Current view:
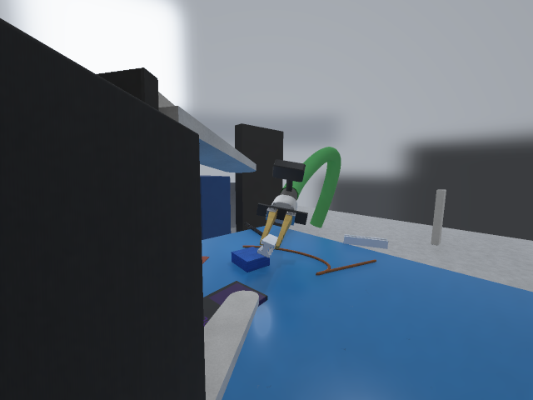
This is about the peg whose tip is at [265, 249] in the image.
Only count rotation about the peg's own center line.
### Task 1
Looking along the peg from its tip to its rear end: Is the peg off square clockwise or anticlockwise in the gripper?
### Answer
clockwise
